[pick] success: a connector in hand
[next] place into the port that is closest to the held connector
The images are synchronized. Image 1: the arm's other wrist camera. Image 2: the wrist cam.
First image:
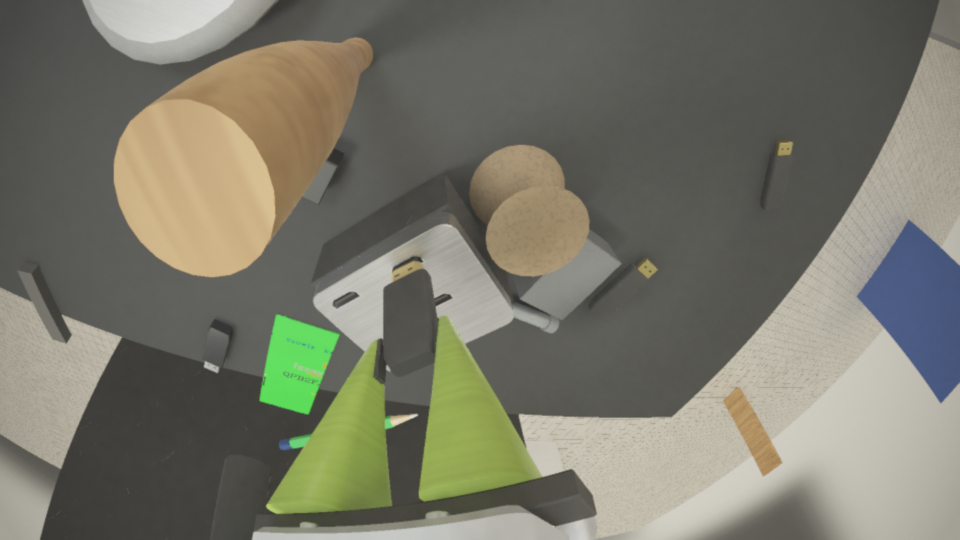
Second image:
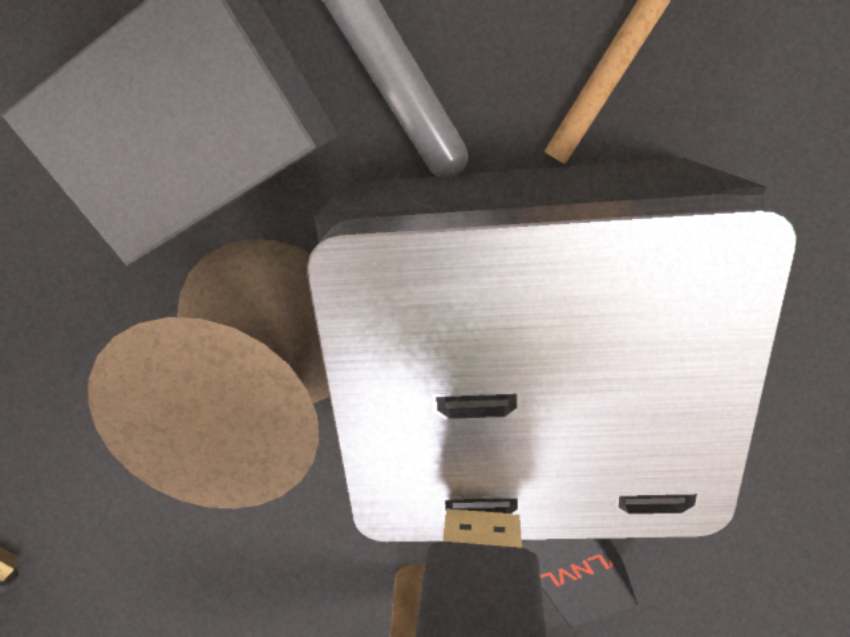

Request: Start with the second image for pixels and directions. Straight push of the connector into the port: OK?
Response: No. Swing the connector's rear end 3 degrees to the right, pivoting on its tip. Turn it 4 degrees anticlockwise, as seen from its rear end. Then push it straight in.
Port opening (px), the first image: (406, 265)
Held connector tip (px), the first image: (405, 269)
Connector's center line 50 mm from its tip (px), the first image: (413, 364)
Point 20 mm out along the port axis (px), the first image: (405, 297)
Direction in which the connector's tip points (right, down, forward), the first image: [-0.19, -0.58, 0.79]
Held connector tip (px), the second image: (482, 519)
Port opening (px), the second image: (481, 508)
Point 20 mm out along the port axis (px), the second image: (487, 600)
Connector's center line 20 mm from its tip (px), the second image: (480, 617)
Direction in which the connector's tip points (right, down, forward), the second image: [0.11, -0.42, 0.90]
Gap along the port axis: 2.9 mm
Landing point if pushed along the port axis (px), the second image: (481, 508)
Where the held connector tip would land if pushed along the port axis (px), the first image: (406, 265)
